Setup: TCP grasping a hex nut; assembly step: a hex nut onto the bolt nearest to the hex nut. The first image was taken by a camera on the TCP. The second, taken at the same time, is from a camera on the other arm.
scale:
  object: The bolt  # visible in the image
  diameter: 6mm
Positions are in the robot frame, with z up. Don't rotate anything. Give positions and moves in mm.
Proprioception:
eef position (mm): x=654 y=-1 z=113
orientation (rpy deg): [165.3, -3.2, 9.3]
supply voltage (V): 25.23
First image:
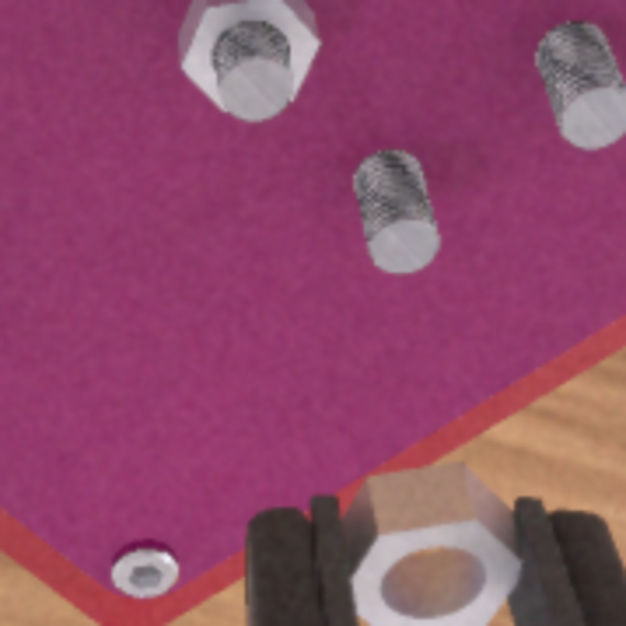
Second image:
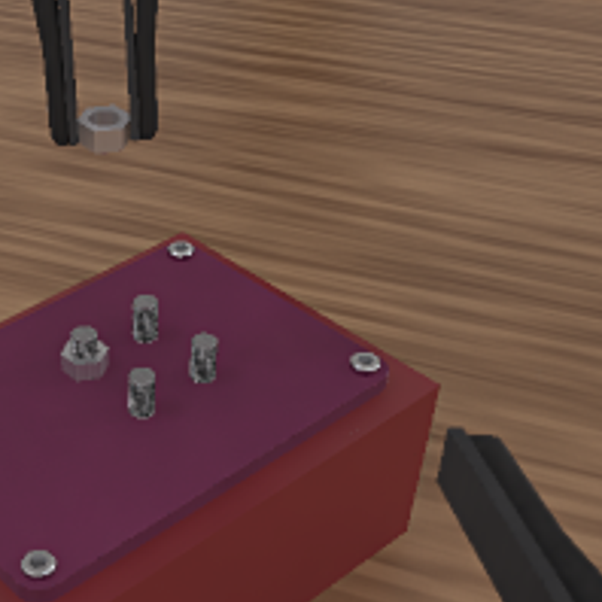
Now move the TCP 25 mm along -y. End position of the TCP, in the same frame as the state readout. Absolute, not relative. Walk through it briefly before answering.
Now at x=654 y=-1 z=113
Move by x=0 y=-25 z=0
x: 654 + 0 = 654
y: -1 - 25 = -26
z: 113 + 0 = 113
Answer: x=654 y=-26 z=113
